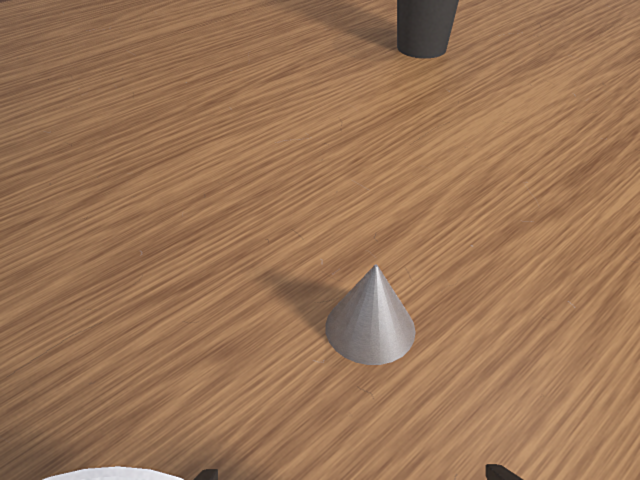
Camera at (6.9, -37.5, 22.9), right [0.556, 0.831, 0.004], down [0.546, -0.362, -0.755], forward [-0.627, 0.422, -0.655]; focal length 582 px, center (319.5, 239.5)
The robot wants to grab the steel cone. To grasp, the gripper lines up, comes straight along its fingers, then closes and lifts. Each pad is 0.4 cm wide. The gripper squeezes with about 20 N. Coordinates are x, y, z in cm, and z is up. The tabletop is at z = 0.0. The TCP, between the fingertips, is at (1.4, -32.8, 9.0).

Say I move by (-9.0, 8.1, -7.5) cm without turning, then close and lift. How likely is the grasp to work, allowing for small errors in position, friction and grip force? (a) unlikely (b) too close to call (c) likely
b

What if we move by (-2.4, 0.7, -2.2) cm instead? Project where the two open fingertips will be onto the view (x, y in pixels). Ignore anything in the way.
(212, 435) and (431, 431)

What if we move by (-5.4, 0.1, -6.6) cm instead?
(176, 446) and (351, 443)

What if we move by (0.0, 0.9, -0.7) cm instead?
(251, 471) and (504, 466)

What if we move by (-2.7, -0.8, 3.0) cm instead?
(123, 342) and (404, 339)
